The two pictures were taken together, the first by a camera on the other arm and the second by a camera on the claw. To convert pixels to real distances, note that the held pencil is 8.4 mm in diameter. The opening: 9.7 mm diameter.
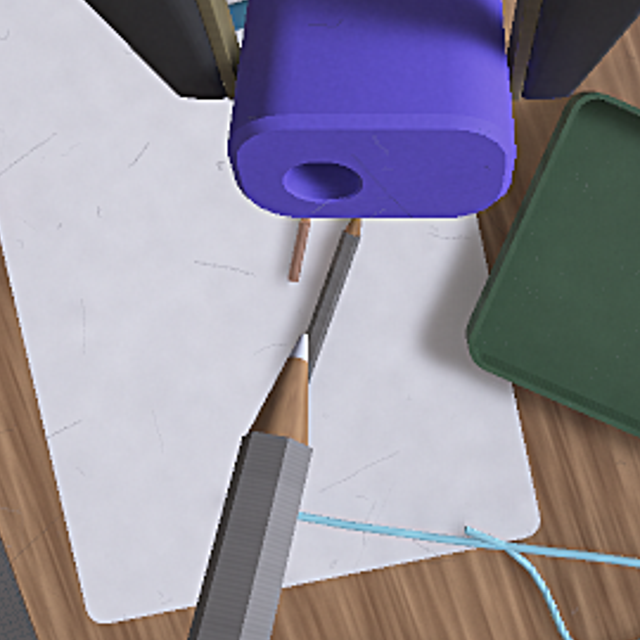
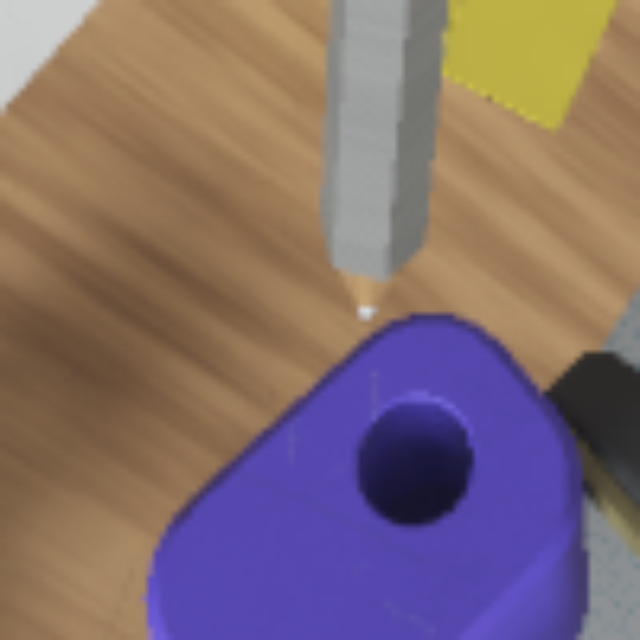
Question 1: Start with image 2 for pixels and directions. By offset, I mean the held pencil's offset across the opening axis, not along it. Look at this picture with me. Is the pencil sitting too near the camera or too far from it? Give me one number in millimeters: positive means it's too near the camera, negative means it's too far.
-6.6 mm

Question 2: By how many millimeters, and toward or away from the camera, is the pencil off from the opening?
6.6 mm away from the camera.

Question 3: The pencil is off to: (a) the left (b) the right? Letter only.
a

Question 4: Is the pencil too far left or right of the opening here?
left

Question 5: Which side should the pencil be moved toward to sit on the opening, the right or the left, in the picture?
right

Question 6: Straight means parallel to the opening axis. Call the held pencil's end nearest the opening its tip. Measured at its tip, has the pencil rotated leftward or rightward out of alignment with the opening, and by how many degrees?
Leftward, 8°

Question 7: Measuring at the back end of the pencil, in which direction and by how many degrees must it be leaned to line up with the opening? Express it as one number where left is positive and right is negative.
+8°

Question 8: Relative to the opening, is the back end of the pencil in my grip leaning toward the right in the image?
Yes

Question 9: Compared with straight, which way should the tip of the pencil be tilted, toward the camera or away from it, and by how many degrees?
Away from the camera, 7°
